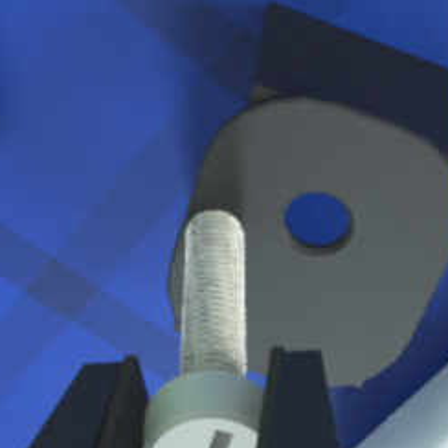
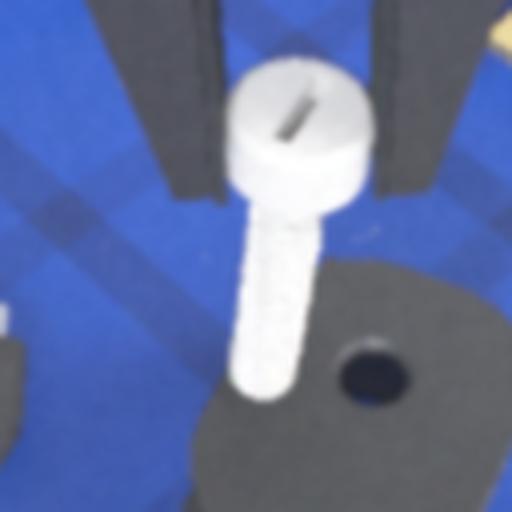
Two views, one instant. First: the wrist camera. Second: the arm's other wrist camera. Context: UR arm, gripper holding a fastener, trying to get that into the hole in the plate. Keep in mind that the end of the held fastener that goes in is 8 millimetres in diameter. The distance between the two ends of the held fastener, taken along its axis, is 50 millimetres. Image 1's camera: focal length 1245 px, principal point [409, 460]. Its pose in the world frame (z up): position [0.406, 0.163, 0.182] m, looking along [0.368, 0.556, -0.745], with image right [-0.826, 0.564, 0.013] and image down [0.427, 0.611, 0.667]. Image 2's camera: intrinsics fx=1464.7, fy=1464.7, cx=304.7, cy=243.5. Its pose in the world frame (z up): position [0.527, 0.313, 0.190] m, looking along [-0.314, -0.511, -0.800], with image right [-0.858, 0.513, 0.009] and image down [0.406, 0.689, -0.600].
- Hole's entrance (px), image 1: [316, 223]
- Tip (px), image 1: [215, 233]
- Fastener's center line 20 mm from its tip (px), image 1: [213, 313]
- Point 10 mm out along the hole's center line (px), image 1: [313, 263]
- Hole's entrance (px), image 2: [373, 373]
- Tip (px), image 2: [262, 372]
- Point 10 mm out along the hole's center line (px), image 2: [377, 330]
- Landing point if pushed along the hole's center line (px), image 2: [262, 374]
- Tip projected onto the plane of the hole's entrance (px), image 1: [215, 231]

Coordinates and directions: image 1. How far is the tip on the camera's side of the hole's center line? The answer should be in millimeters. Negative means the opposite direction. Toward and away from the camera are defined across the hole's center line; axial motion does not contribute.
-3.8

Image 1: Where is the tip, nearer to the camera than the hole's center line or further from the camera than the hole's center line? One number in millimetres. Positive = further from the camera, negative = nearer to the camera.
+3.8

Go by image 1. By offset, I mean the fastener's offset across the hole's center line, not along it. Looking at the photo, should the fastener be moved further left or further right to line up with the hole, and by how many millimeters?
Further right, 13.8 mm

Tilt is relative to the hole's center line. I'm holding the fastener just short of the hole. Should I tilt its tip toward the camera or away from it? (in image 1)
Toward the camera.

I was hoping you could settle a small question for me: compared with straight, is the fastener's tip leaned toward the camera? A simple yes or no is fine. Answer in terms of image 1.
No

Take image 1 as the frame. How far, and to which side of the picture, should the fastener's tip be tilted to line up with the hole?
5° to the right

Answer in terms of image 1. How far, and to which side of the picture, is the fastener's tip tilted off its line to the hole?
5° to the left

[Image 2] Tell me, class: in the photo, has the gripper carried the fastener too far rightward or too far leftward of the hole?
It has carried it too far leftward.

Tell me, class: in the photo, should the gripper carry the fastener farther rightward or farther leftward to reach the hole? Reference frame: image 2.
It should carry it farther rightward.
